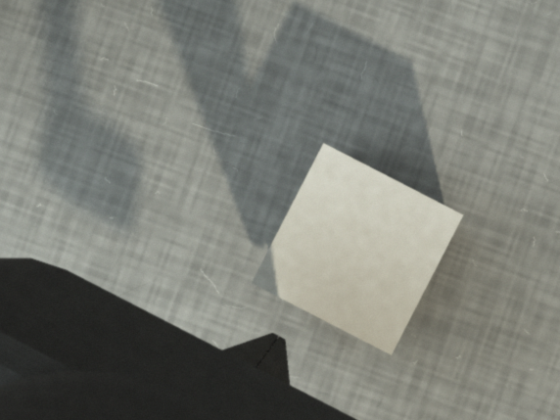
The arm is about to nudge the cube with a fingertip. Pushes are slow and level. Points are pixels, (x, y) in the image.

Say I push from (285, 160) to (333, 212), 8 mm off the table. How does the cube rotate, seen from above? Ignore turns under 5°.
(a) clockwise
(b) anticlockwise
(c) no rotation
c
